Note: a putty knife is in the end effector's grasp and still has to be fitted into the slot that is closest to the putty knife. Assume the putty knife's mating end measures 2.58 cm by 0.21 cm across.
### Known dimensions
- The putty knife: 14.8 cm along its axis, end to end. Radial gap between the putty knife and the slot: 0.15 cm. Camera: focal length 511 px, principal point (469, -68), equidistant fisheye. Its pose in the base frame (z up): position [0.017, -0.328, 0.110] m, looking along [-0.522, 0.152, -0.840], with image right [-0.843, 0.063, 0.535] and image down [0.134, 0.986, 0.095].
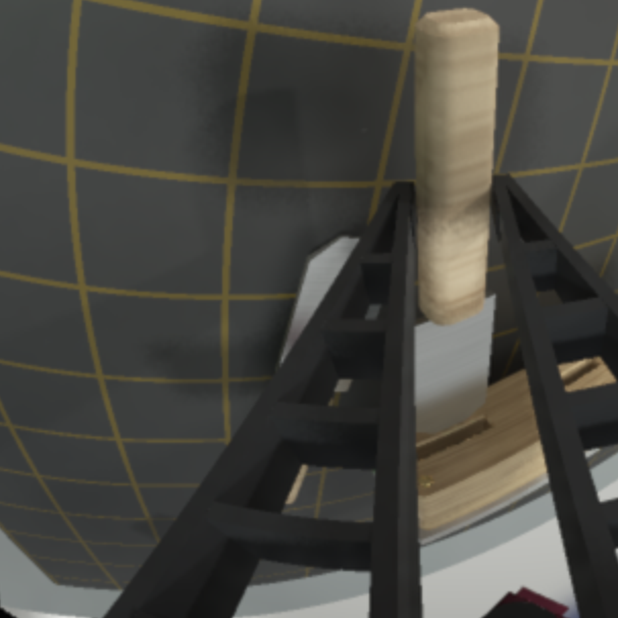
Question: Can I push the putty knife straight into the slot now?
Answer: Yes. It's lined up and straight, so guide it straight in.
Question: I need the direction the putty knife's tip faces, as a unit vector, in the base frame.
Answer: [0.10, 0.99, -0.01]
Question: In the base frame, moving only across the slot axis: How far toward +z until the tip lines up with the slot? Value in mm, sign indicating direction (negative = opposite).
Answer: 1.0
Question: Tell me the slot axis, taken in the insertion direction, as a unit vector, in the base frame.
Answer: [0.10, 0.99, 0.00]
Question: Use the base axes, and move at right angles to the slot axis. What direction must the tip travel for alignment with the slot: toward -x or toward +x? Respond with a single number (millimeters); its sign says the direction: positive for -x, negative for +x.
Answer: 0.6
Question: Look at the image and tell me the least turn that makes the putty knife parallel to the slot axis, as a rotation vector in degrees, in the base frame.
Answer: [0, 0, 0]
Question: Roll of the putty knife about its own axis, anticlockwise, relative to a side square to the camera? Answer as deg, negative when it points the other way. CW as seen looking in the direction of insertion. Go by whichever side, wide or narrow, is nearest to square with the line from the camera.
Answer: 31.3
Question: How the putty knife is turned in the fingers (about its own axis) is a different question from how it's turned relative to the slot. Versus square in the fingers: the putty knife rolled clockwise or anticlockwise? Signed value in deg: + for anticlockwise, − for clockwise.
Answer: 28.0
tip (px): (450, 425)
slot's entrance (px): (453, 437)
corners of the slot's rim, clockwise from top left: (412, 447), (484, 416), (492, 425), (419, 458)
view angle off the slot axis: 27.8°
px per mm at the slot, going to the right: 2.9
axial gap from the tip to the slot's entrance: 8.6 mm
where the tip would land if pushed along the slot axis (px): (450, 436)
